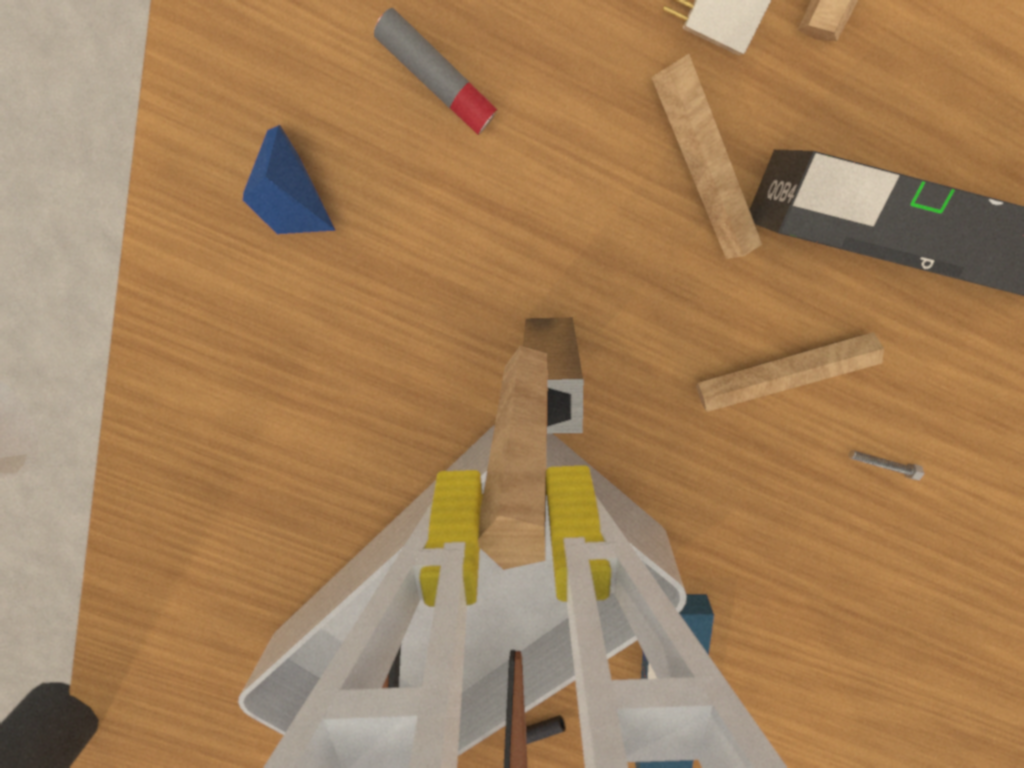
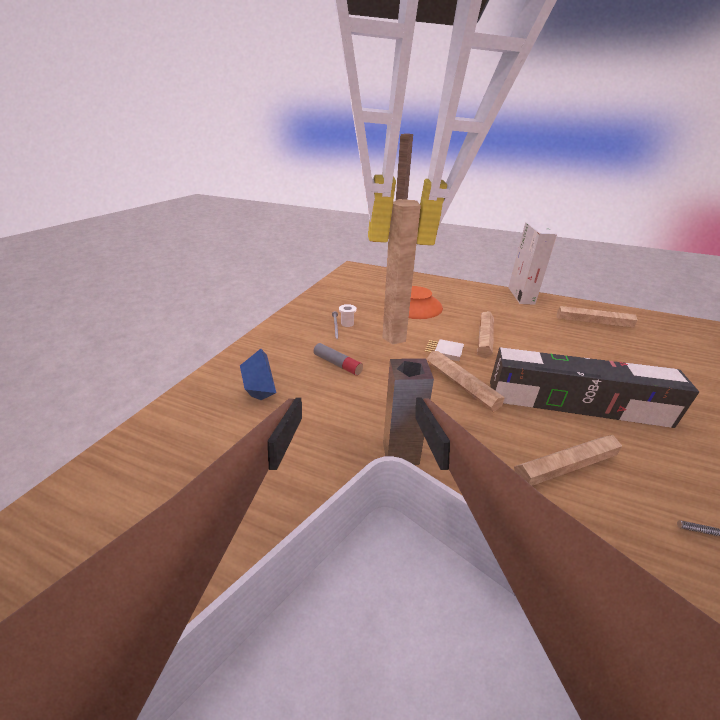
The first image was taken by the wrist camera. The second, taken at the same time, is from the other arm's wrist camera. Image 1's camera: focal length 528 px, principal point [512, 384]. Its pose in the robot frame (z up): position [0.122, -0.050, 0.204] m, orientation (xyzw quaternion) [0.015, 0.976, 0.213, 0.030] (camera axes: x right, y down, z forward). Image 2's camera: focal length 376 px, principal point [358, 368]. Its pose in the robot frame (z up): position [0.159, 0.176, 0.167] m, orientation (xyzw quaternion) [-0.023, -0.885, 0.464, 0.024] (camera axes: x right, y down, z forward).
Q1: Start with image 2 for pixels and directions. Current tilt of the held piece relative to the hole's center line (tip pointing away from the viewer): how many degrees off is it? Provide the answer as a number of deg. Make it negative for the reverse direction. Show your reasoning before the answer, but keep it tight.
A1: If it were straight, the held piece would be seen about 60° from end-on
It's seen about 57° from end-on
Its back end leans 60 - 57 = 3° toward the viewer, so its tip points away from the viewer
Answer: 3
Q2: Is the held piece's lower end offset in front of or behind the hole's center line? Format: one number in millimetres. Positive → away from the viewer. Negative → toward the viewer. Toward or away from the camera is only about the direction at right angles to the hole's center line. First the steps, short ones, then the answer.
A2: Image 2: tip at [394, 337], hole at [411, 368]
Image 1: tip at [528, 366], hole at [551, 407]
Let g be the gap along the axis, d the offset away from image 2's camera, and s the offset to the right in image 2
s ≈ -9.9 mm
In image 2 it looks 15.0 mm out along the axis: 0.83 g + 0.56 d + 0.02 s = 15.0
In image 1 it looks -11.6 mm out along the axis: 0.46 g - 0.87 d + 0.2 s = -11.6
Solving: g = 8.0 mm, d = 15.3 mm
Answer: 15.3
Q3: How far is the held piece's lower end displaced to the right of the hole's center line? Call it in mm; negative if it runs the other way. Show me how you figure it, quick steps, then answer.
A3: Tip at [394, 337], hole at [411, 368]
Gap along the axis ≈ 8.0 mm
Pushed straight in, it lands at [393, 350]
Its miss has a component of 19.2 px to the left
Scale that way ≈ 1.95 px/mm
Offset = 19.2 / 1.95 = 9.8 mm
Answer: -9.8
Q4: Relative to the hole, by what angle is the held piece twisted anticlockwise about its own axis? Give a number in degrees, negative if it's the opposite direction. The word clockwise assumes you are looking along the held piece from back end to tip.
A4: 0
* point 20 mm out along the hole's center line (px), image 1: [552, 441]
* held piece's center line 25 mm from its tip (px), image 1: [524, 413]
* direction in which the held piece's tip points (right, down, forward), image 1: [0.06, -0.47, 0.88]
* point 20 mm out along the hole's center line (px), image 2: [415, 333]
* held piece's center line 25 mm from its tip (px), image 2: [398, 294]
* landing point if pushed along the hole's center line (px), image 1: [528, 355]
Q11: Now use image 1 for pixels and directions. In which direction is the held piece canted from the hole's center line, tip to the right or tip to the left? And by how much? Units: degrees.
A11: 1 degree right
